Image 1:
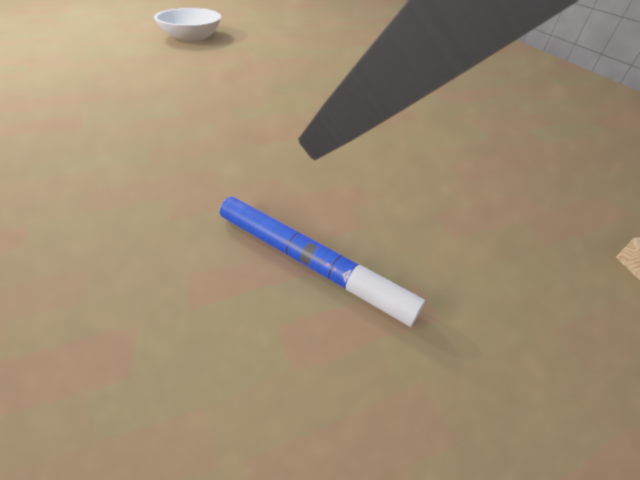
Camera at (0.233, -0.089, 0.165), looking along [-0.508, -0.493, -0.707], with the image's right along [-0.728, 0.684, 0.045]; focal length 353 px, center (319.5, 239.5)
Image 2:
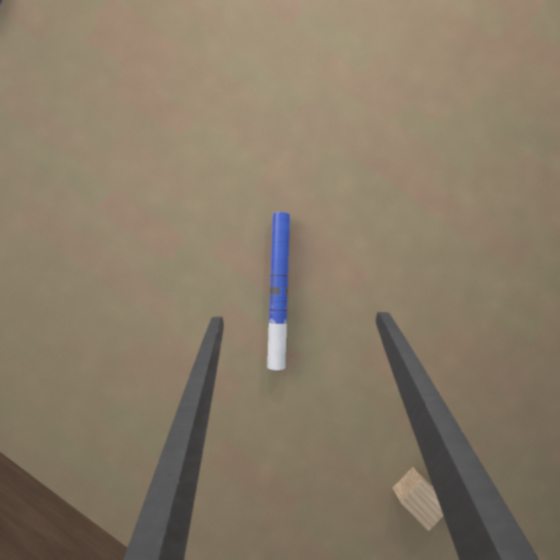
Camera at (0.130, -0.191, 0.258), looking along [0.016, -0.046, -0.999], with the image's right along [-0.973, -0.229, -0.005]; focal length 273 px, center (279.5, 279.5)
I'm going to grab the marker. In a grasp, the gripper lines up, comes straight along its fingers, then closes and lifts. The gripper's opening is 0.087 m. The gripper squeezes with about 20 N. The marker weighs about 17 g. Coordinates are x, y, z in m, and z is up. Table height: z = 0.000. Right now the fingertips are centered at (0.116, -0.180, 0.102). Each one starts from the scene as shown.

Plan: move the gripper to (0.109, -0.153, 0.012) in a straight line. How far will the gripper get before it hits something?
All the way

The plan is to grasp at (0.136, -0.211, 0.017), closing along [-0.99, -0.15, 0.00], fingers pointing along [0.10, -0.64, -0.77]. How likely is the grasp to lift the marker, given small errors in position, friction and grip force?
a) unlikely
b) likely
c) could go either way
a

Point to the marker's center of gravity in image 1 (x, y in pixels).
(311, 254)

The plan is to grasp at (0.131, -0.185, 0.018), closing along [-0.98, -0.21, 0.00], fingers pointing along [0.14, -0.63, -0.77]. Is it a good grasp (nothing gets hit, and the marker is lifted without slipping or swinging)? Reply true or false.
false

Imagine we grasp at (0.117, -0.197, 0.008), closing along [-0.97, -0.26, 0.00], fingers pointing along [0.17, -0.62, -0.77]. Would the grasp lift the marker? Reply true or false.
true

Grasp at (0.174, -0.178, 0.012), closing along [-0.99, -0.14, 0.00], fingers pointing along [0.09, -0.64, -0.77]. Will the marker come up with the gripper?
No

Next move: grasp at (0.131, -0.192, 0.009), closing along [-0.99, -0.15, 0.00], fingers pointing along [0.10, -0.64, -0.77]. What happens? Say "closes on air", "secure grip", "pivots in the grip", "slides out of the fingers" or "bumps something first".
secure grip

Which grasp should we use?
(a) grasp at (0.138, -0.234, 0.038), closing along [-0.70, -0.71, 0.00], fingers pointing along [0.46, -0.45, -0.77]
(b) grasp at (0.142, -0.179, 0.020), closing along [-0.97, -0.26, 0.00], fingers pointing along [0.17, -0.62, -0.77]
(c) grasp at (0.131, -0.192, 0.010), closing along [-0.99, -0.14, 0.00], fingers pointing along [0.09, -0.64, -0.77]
(c)

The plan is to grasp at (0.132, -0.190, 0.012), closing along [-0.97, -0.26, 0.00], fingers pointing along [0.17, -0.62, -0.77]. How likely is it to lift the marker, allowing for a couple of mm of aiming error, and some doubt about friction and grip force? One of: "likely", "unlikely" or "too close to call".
too close to call

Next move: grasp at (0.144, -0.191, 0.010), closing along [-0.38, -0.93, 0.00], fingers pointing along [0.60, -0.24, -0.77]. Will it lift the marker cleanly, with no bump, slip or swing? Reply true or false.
false

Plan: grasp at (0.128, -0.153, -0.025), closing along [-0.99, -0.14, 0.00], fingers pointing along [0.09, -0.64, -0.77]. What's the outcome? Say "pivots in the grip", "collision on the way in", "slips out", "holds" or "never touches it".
collision on the way in
